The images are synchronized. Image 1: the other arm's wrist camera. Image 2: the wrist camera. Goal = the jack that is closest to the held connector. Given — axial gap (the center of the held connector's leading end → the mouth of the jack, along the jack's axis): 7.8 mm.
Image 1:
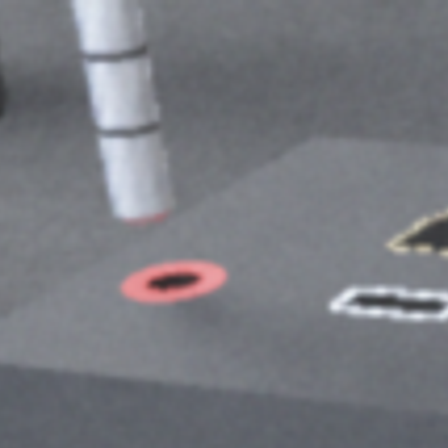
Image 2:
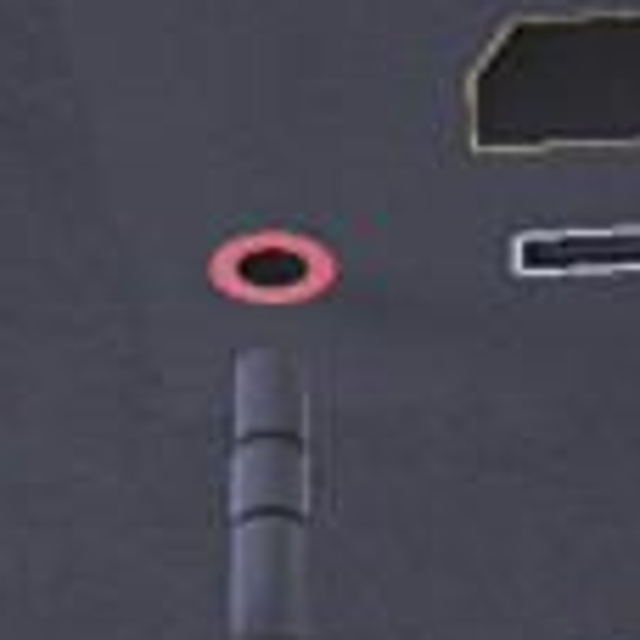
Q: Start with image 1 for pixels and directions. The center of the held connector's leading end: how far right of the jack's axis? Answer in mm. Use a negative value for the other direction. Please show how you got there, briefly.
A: Leading end at (145, 217), jack at (174, 281)
Gap along the axis ≈ 7.8 mm
Pushed straight in, it lands at (160, 288)
Its miss has a component of 14.9 px left
Scale that way ≈ 9.34 px/mm
Offset = 14.9 / 9.34 = 1.6 mm
Final answer: -1.6
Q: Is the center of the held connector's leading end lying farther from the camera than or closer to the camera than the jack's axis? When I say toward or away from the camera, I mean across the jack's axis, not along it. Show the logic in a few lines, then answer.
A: Image 1: leading end at (145, 217), jack at (174, 281)
Image 2: leading end at (272, 359), jack at (272, 268)
Let g be the gap along the axis, d the offset away from image 1's camera, and s the offset to the right in image 1
s ≈ -1.6 mm
In image 1 it looks 6.9 mm out along the axis: 0.95 g + 0.31 d = 6.9
In image 2 it looks 0.0 mm across the axis (right is positive): -0.69 d + 0.72 s = 0.0
Solving: g = 7.8 mm, d = -1.7 mm
Final answer: Closer
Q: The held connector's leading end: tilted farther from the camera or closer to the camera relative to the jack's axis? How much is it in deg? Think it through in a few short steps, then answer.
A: If it were straight, the held connector would be seen about 73° from end-on
It's seen about 76° from end-on
Its rear end leans 76 - 73 = 3° farther from the camera, so its leading end points closer to the camera
Final answer: 3° closer
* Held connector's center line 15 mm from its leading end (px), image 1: (118, 71)
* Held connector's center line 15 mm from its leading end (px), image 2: (270, 509)
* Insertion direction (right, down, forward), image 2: [0.00, -0.95, 0.31]
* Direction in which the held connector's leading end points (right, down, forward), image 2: [0.01, -0.93, 0.36]
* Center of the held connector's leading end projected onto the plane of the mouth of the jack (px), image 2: (272, 282)
